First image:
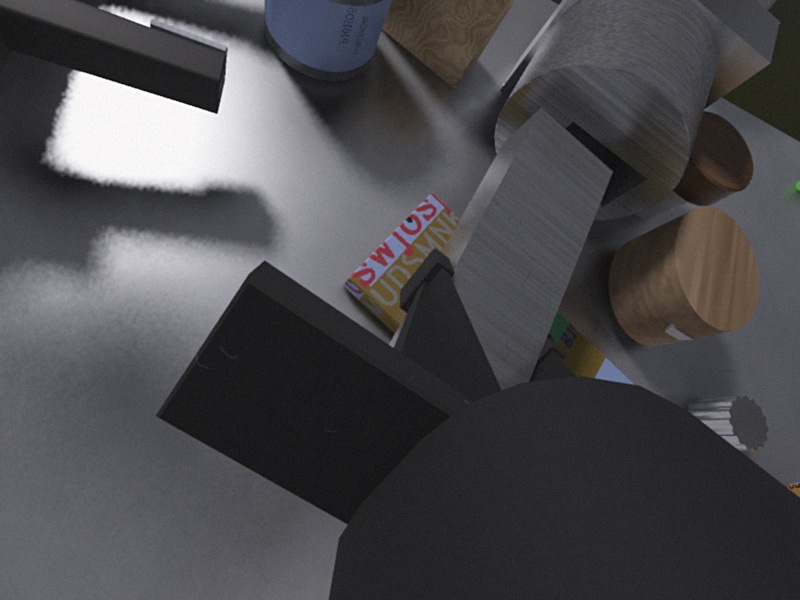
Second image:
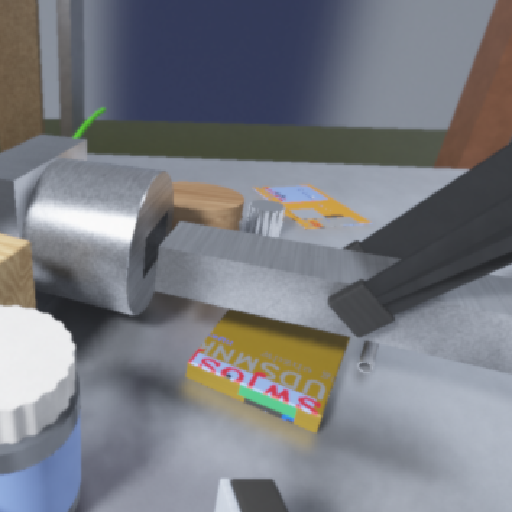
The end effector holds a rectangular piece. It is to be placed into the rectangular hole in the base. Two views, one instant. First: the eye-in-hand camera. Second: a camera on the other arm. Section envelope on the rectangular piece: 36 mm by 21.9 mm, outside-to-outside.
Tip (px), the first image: [556, 156]
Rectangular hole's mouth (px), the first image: [589, 167]
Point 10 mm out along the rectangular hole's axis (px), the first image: [582, 184]
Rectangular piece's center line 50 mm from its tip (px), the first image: [508, 254]
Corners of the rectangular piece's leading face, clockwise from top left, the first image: [504, 141], [541, 107], [612, 171], [569, 197]
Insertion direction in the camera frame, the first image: [0.46, -0.79, 0.40]
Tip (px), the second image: [167, 254]
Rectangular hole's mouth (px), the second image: [155, 243]
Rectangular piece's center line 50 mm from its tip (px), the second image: [279, 277]
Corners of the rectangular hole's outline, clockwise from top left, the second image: [168, 209], [164, 248], [142, 279], [145, 238]
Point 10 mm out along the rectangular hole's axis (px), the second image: [175, 247]
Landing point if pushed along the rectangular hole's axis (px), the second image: [146, 250]
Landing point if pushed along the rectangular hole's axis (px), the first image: [565, 138]
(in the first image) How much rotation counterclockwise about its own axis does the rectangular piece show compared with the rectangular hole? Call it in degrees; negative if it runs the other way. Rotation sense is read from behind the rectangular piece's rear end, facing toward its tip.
-4.4
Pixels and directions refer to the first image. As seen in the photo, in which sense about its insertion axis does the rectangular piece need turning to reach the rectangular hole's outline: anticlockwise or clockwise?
anticlockwise
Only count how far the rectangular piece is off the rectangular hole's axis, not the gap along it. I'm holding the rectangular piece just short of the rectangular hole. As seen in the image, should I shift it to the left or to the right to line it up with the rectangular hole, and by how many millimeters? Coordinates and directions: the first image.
To the right, 13.2 mm
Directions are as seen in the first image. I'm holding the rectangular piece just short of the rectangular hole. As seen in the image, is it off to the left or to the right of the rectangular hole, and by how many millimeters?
To the left, 13.2 mm
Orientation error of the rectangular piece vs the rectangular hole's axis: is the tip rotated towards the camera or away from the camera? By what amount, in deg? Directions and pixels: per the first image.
0.0 deg
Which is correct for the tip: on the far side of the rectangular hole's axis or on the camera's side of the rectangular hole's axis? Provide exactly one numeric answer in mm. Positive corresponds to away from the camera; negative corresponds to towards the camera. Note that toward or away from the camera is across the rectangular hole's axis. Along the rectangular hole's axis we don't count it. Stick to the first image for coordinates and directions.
-9.5
